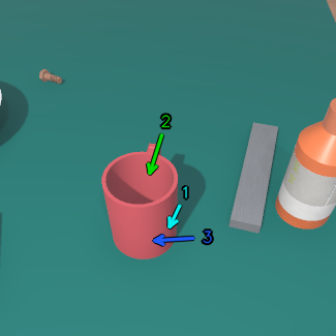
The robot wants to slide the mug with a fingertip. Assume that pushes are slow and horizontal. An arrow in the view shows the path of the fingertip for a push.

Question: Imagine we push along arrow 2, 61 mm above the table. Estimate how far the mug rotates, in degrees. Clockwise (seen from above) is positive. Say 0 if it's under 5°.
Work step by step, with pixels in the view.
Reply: The push goes from (161, 135) to (149, 172).
In the view, it goes mostly down.
The center of mass is at (144, 205). Projected to the push's height, it's at (142, 189).
The push's line passes through the center of mass.
Pushing down, through the center of mass, slides it with almost no turn.
Answer: 0
